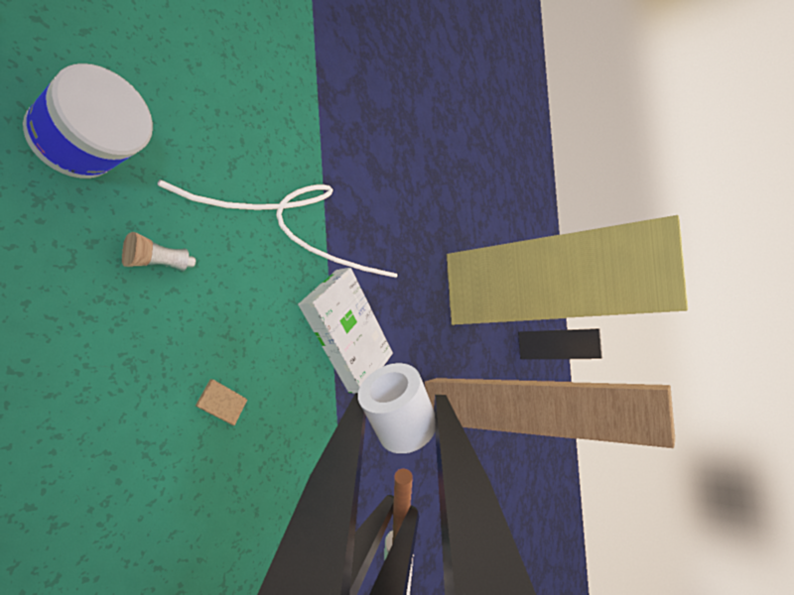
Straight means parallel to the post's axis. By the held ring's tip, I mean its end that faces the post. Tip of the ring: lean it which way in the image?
Left

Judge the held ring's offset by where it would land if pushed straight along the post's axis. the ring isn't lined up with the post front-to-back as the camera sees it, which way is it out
back, away from the camera

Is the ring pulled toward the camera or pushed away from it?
pushed

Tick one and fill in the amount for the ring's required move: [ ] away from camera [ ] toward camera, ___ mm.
Toward camera, 2 mm
